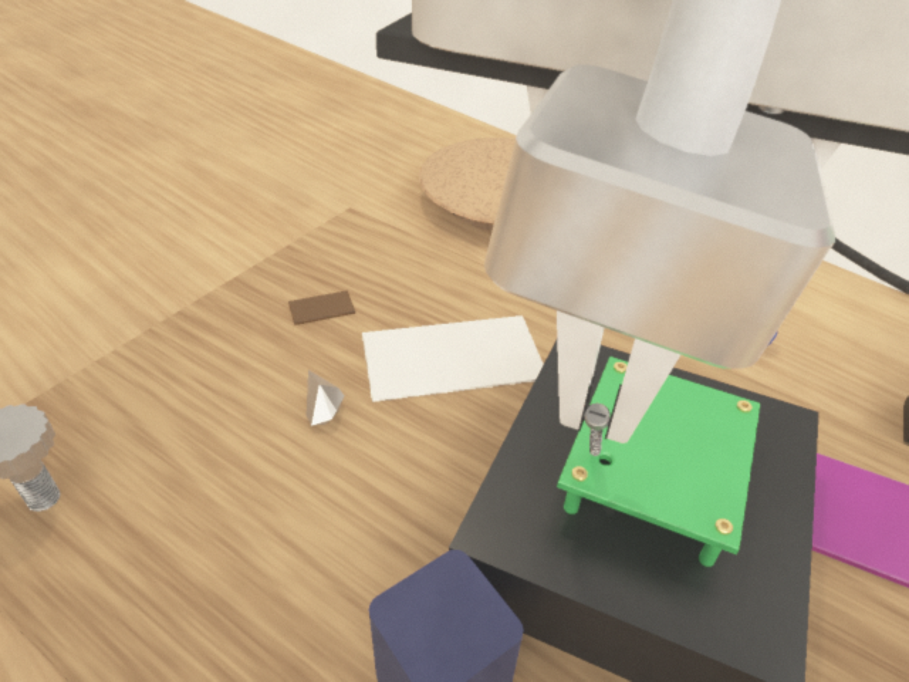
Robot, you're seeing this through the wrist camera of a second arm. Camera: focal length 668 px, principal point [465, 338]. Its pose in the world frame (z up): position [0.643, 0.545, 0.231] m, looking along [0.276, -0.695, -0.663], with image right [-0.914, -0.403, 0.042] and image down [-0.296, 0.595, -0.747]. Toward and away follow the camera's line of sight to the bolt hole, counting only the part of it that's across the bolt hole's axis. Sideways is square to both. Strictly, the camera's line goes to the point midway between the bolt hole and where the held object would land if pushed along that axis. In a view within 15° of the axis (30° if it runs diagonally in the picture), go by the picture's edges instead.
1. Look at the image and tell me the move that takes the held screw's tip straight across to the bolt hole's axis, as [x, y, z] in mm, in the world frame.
[-4.0, -0.4, 0.0]
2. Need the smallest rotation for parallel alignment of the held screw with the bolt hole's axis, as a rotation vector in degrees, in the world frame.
[20, -3, 0]
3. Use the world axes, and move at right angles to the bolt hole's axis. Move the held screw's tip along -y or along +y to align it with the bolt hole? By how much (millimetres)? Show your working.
Move right ≈ 4.0 mm, along [-1.00, -0.06, 0.00]
Move to the far side ≈ 0.2 mm, along [0.06, -1.00, 0.00]
y: 4.0 × -0.06 + 0.2 × -1.0 = -0.4 mm
Answer: -y, 0.4 mm
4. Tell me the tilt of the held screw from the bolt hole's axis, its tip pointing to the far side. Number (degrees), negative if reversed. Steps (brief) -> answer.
Tip at [595, 450]
20 mm back along its center line: [596, 427]
If it were straight, that would be at [605, 410]
The difference has a component of 15.7 px to the near side
At about 2.32 px/mm, that's 15.7 / 2.32 = 6.8 mm
Its back end leans asin(6.8 / 20) = 20° that way, so its tip points to the far side
Answer: 20
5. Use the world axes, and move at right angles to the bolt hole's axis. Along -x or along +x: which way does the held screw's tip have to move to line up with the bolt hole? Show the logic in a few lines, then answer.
Move right ≈ 4.0 mm, along [-1.00, -0.06, 0.00]
Move to the far side ≈ 0.2 mm, along [0.06, -1.00, 0.00]
x: 4.0 × -1.0 + 0.2 × 0.06 = -4.0 mm
Answer: -x
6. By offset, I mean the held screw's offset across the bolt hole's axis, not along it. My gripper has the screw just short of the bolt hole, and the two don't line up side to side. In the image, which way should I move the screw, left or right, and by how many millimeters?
Right, 4.0 mm
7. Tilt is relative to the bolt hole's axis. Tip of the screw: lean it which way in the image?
Left
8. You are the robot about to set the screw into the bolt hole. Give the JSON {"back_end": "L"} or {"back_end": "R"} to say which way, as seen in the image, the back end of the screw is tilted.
{"back_end": "L"}
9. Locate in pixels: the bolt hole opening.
[605, 458]
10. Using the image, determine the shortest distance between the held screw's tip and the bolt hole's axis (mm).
4.0 mm
